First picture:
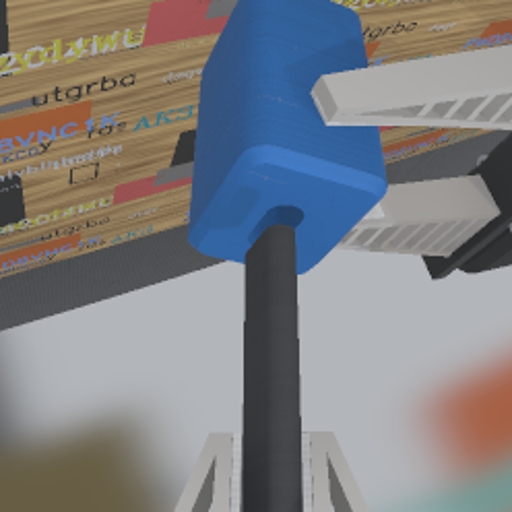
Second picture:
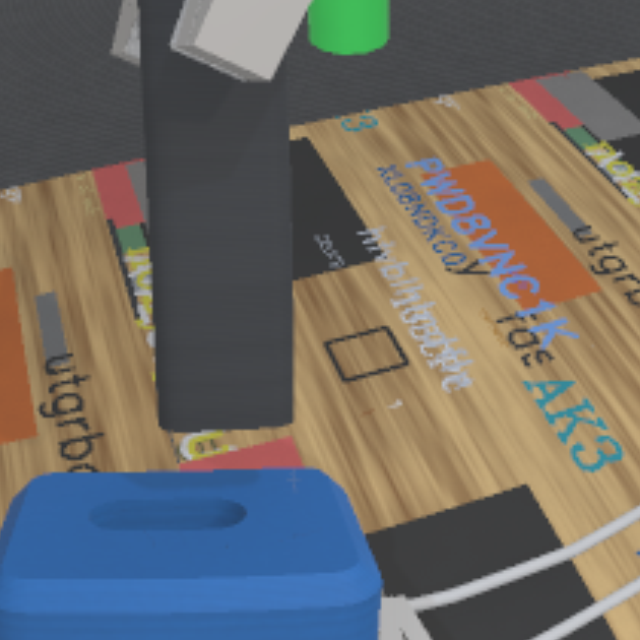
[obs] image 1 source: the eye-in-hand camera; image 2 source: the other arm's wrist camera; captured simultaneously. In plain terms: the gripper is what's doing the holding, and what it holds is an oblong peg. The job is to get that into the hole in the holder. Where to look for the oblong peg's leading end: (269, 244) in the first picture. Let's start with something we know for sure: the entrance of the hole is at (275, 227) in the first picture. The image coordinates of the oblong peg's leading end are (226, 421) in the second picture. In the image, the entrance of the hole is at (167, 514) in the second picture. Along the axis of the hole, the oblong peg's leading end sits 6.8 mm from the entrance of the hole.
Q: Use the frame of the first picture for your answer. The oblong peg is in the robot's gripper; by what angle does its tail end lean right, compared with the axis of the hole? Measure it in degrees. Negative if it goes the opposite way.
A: 0
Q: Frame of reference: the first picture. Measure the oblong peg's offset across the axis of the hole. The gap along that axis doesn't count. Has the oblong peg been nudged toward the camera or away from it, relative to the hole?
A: Toward it
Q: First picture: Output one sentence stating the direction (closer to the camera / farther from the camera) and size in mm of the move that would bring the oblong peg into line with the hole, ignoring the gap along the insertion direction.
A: Move it 6 mm farther from the camera.
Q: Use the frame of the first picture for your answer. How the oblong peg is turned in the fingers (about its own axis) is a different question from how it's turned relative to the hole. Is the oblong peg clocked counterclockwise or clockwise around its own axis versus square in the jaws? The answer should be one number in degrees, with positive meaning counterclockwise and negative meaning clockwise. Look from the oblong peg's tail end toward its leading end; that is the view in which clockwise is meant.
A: -24
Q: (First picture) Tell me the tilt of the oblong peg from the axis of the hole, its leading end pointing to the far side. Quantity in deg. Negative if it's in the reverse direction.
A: -1
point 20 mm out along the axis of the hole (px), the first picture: (276, 345)
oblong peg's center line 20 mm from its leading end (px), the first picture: (270, 377)
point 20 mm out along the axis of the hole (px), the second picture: (161, 273)
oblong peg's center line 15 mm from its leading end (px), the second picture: (221, 241)
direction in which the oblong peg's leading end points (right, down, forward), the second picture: [0.05, 0.98, 0.17]
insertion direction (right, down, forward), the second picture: [0.03, 0.99, 0.16]
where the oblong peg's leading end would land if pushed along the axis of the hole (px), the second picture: (226, 496)
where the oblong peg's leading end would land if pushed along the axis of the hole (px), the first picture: (269, 205)
